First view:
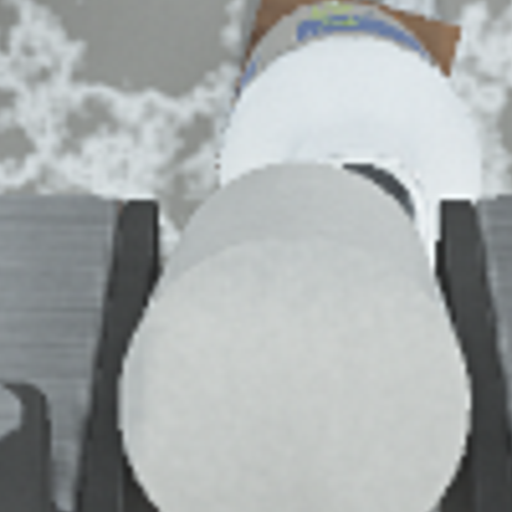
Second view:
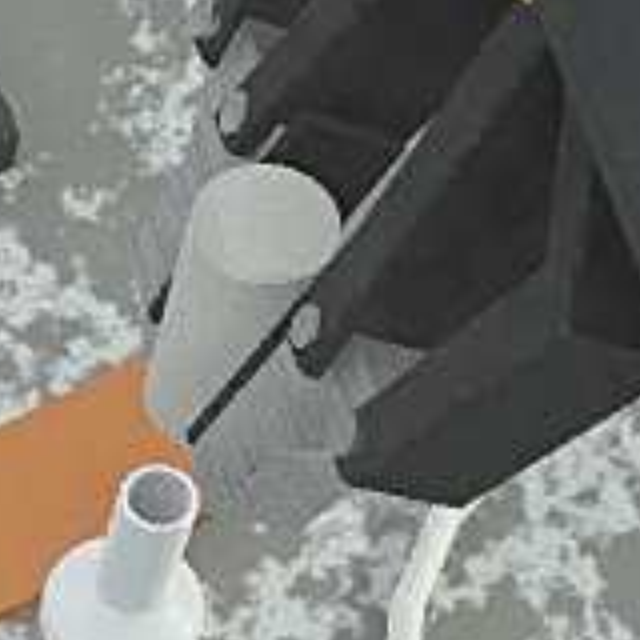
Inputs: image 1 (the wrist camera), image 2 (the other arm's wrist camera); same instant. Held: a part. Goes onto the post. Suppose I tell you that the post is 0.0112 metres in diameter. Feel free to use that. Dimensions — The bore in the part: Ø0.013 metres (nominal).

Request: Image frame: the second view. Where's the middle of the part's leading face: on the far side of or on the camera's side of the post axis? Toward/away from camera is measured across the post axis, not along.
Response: Camera's side

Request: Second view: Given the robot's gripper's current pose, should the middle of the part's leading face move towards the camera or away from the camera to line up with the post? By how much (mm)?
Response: 3.9 mm away

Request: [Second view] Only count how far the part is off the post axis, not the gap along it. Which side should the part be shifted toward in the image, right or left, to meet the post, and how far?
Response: Left, 2.2 mm

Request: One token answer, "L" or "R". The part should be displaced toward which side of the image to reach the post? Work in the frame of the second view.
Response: L

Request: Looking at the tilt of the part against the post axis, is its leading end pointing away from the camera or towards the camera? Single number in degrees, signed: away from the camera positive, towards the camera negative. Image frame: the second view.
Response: 1
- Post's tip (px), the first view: (358, 220)
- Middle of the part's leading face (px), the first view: (300, 291)
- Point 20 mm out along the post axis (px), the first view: (367, 279)
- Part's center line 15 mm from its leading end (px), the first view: (297, 348)
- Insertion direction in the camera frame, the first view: [0.00, -0.11, 0.99]
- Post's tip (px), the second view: (159, 497)
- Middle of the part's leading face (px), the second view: (210, 397)
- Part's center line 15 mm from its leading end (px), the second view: (239, 305)
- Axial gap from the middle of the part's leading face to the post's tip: 23.5 mm
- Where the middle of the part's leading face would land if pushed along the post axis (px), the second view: (167, 524)
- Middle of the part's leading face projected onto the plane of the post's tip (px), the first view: (301, 220)

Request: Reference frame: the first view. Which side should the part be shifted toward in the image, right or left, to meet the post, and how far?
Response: Right, 4.5 mm

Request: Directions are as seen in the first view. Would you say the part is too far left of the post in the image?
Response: Yes
